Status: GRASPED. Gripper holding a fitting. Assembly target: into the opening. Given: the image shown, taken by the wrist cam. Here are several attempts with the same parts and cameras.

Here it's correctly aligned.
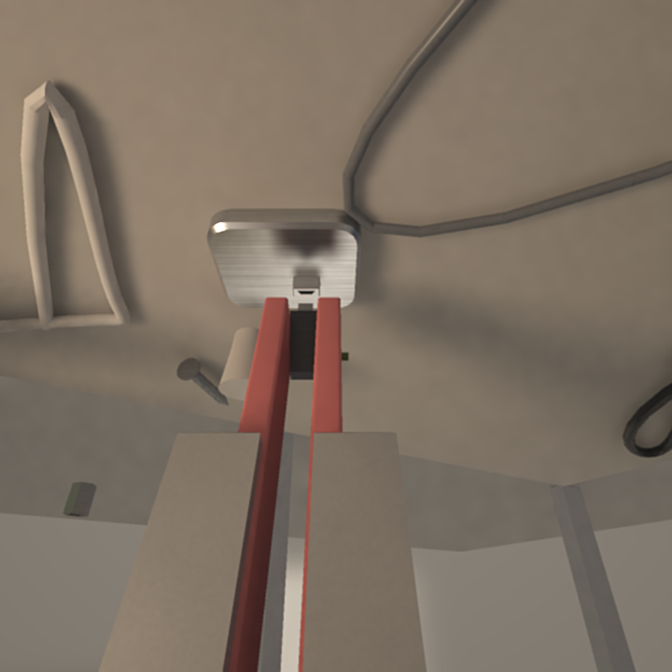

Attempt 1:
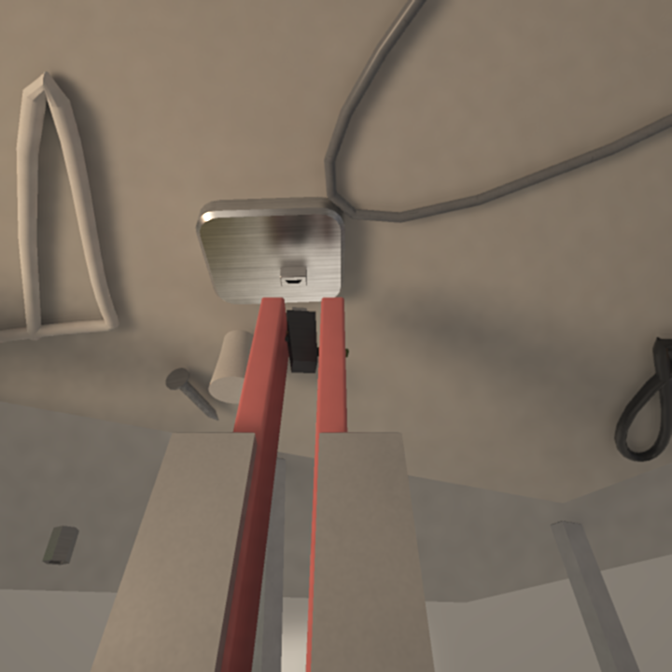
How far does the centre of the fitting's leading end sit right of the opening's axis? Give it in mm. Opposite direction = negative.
1.9
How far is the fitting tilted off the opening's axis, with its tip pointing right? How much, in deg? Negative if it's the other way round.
-3.2
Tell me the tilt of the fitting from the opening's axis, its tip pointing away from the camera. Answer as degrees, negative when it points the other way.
7.9
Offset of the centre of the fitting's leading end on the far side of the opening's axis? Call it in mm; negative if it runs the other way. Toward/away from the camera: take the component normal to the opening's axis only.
2.0
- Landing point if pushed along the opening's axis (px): (299, 285)
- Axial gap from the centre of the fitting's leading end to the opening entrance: 11.0 mm

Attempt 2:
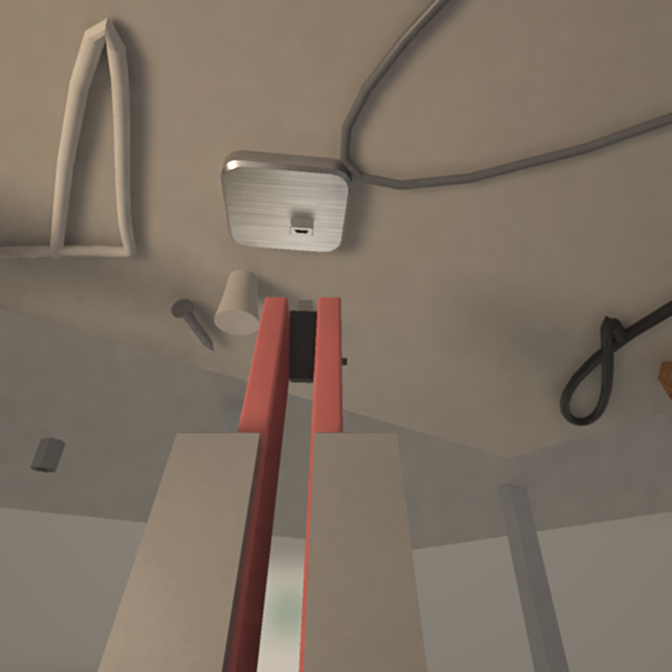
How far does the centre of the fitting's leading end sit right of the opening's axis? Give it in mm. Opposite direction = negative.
2.9
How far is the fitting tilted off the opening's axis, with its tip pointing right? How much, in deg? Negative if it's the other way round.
0.2
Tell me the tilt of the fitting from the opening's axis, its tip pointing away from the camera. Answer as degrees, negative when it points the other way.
-13.6
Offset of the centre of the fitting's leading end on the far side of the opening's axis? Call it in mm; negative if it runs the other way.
-8.6
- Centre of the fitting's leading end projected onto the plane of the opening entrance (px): (310, 215)
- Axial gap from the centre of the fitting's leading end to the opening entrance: 41.0 mm

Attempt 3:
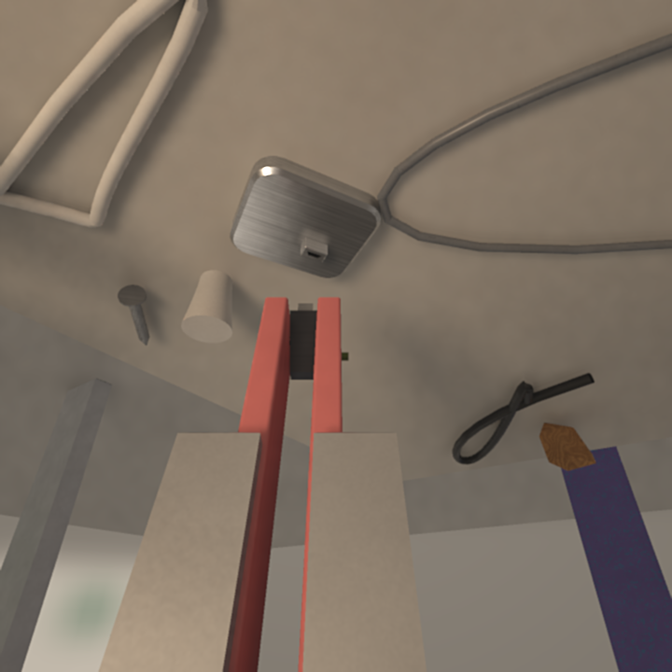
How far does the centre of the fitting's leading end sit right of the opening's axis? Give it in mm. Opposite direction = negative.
-2.1
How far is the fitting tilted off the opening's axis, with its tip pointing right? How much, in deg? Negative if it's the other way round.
0.0
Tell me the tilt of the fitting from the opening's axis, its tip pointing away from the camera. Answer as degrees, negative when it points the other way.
0.0
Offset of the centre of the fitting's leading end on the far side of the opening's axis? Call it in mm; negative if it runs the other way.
-4.5
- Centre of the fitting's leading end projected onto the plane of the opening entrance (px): (308, 246)
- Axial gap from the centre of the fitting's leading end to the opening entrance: 26.6 mm

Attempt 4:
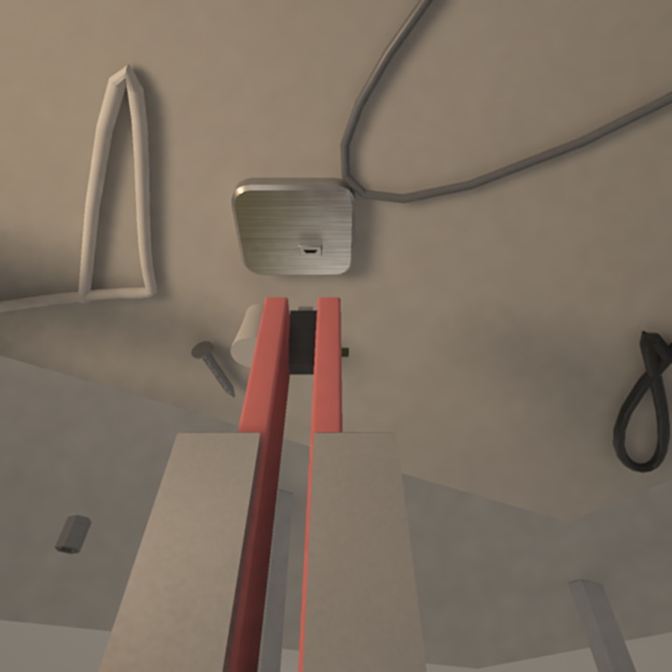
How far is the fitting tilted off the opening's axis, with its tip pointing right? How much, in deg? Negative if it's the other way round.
0.0
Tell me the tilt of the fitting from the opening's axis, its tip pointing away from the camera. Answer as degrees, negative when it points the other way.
0.0
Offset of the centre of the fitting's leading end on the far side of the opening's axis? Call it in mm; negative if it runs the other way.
-4.1
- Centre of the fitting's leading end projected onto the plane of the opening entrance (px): (310, 242)
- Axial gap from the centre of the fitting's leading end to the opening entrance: 39.2 mm

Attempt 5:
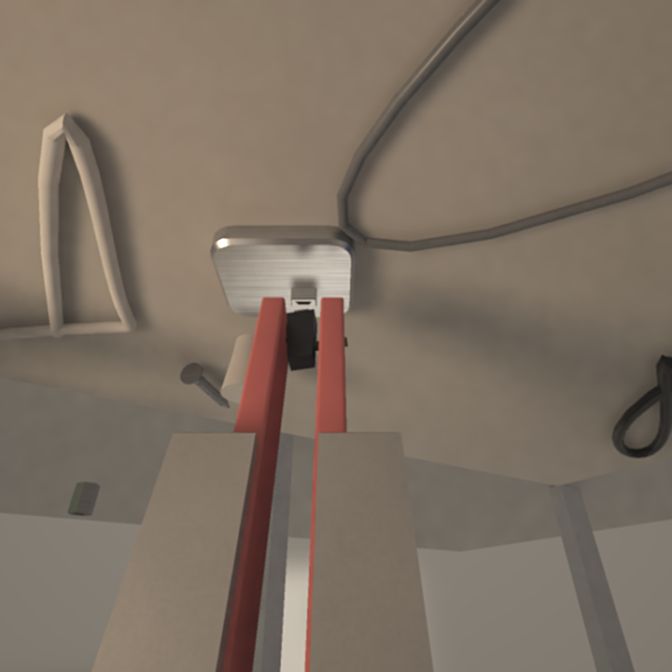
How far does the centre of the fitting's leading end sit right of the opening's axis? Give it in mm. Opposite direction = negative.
-0.5
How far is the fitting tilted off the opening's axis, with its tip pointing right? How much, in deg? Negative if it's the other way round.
-1.5
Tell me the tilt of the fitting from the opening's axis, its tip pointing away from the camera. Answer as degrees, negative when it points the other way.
19.8
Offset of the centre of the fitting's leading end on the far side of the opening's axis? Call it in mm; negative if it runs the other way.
-6.0
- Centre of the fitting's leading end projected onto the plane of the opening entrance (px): (302, 292)
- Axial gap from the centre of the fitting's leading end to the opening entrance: 7.9 mm

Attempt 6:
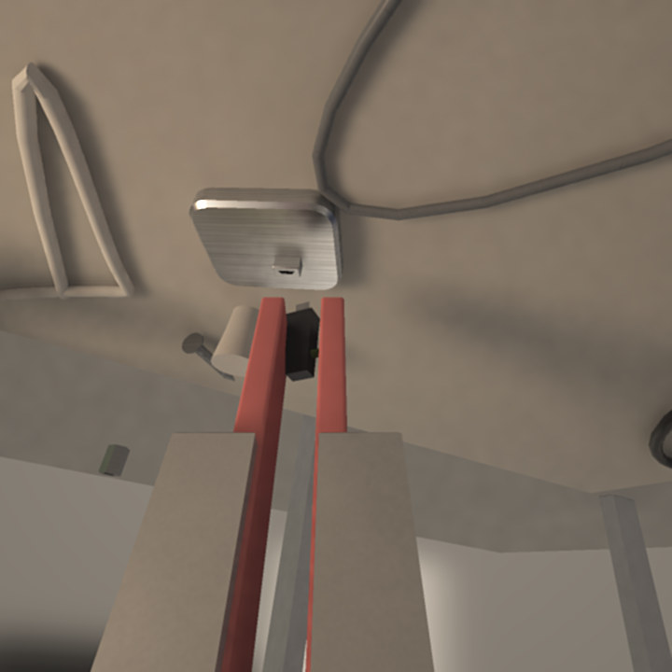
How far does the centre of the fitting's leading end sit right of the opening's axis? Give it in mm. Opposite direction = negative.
7.7
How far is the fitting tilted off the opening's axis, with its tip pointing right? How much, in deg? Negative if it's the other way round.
-5.8
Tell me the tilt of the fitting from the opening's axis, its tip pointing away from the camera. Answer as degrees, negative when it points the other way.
3.1
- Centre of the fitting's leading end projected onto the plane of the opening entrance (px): (308, 277)
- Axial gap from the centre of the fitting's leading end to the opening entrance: 11.6 mm

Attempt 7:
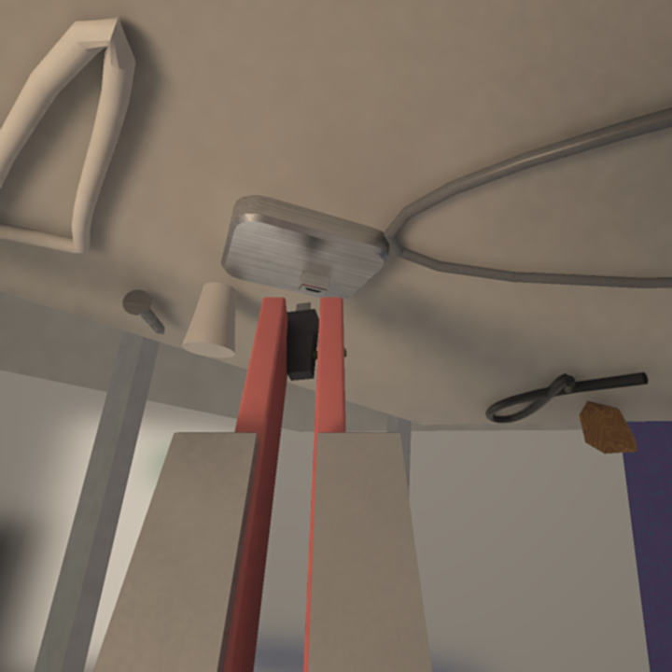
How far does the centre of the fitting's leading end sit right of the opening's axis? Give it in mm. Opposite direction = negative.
-2.5
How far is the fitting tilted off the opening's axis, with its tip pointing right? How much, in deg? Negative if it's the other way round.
-3.3
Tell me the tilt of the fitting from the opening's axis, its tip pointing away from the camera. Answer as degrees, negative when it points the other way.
14.6
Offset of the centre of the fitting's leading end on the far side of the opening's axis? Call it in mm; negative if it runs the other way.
2.1
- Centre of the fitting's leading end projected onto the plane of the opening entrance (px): (305, 292)
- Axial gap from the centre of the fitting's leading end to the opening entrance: 4.4 mm
